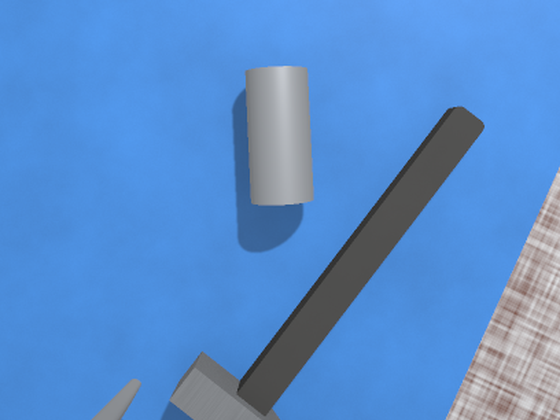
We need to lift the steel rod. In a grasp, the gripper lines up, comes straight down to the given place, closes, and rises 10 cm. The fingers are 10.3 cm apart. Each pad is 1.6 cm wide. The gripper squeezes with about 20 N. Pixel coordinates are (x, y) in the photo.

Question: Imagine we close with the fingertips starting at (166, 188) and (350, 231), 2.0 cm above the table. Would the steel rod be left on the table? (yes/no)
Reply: yes
